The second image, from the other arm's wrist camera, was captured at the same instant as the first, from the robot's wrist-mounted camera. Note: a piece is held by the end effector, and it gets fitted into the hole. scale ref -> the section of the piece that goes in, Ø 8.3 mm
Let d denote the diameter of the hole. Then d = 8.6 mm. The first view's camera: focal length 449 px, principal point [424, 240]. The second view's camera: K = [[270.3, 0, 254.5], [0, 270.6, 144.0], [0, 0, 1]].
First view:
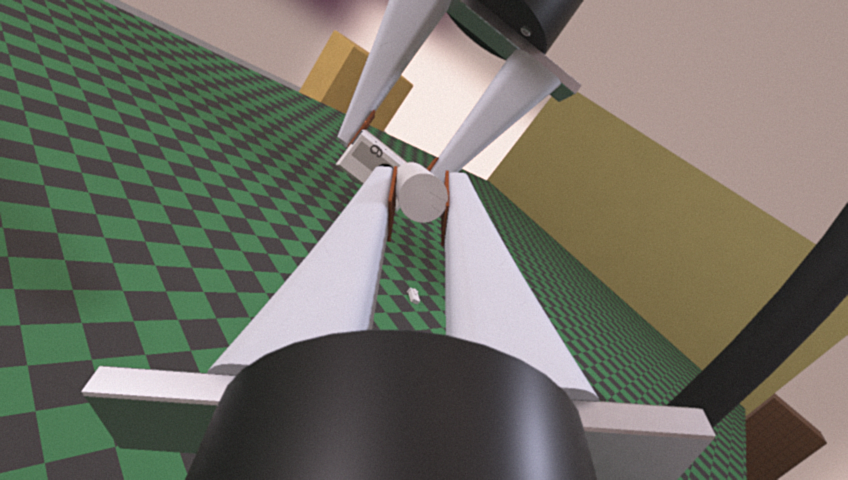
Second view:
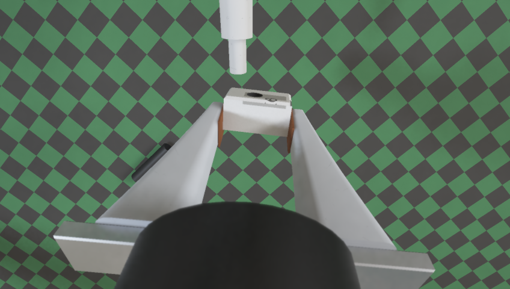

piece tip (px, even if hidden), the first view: [407, 177]
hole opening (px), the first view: [385, 172]
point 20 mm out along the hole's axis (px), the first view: [380, 177]
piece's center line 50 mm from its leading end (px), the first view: [419, 192]
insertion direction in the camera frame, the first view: [0.00, -0.23, 0.97]
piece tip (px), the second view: [238, 72]
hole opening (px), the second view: [254, 94]
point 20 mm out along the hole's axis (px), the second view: [258, 56]
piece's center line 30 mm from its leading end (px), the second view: [236, 4]
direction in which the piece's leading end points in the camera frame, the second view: [0.00, 0.87, 0.50]
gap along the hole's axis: 12.3 mm
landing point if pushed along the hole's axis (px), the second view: [236, 96]
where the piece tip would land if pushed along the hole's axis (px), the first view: [408, 174]

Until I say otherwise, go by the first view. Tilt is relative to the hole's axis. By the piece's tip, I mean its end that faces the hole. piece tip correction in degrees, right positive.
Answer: 6.2

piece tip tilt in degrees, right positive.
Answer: -6.2

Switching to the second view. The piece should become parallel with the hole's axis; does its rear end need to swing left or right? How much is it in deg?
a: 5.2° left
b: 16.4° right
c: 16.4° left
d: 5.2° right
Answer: d

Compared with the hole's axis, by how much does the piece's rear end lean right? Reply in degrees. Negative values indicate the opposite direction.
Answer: -5.2
